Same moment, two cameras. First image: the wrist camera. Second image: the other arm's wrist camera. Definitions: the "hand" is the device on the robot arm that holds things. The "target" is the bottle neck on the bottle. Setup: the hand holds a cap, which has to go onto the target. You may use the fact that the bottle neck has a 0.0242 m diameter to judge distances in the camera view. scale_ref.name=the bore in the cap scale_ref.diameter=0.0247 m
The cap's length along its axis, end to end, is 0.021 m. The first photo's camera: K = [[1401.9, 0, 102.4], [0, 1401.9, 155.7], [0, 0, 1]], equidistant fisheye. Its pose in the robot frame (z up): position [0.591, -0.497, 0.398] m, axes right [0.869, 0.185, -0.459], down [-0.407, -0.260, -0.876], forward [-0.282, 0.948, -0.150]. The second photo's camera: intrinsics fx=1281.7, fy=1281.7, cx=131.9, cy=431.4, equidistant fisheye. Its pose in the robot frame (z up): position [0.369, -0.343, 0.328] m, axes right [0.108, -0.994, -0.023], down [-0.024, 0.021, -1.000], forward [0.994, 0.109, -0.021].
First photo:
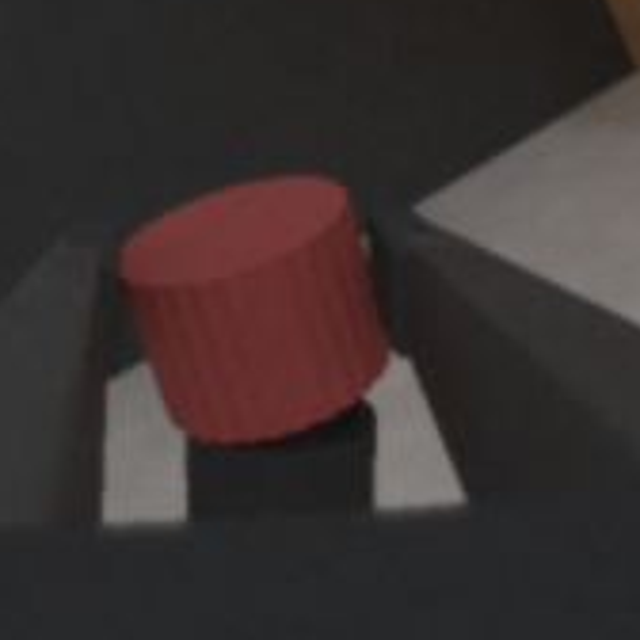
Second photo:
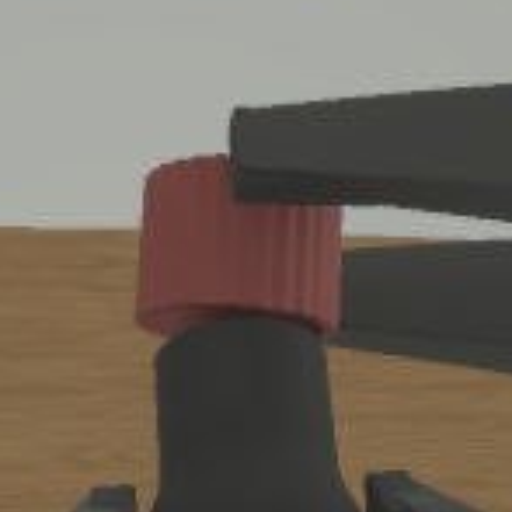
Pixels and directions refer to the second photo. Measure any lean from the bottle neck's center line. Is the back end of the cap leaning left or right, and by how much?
Right, 8°
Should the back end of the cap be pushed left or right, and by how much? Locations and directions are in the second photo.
Left, 8°
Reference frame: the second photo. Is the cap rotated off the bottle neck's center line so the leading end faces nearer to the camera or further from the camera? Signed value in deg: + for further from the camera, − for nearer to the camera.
15
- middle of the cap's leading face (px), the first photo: (278, 378)
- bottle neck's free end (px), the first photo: (279, 412)
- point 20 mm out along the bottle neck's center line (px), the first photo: (277, 258)
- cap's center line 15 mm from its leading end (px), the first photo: (243, 271)
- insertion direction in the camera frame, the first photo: [0.05, 0.98, 0.19]
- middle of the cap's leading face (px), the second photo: (235, 327)
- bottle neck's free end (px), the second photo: (239, 356)
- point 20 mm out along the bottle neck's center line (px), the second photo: (229, 234)
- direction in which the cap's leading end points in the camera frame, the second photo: [-0.07, 0.99, -0.13]
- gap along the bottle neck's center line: 4 mm
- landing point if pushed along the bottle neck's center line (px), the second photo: (238, 355)
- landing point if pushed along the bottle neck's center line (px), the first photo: (279, 411)
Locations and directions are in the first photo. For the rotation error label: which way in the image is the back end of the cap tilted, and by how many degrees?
Left, 15°
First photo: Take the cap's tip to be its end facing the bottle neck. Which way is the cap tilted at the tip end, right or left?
Right
